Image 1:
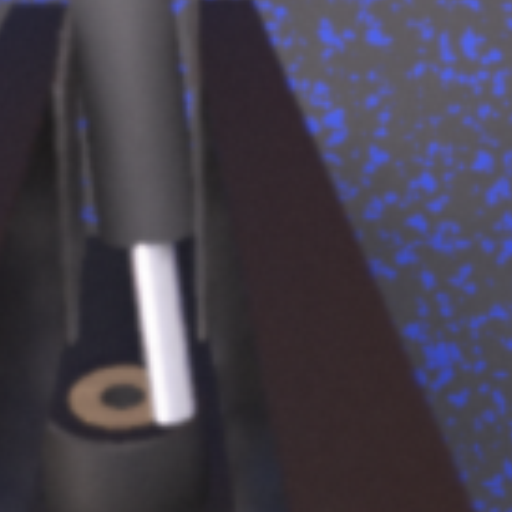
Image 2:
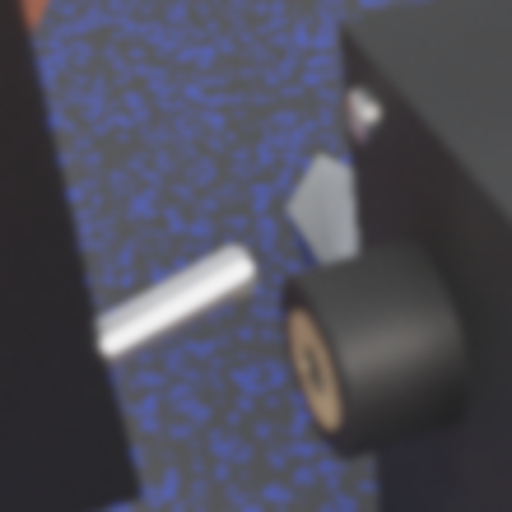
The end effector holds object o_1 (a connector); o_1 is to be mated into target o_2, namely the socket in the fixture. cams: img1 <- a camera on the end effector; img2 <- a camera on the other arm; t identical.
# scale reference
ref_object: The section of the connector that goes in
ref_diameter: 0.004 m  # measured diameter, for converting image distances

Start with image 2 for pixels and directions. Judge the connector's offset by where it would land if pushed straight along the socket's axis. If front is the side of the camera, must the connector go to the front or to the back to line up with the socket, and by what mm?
To the back, 1.1 mm.
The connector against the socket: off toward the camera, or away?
toward the camera
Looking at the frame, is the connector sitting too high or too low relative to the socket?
Too high
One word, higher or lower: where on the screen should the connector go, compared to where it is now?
lower
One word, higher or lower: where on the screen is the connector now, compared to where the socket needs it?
higher
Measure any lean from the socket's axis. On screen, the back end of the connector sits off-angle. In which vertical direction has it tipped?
Down
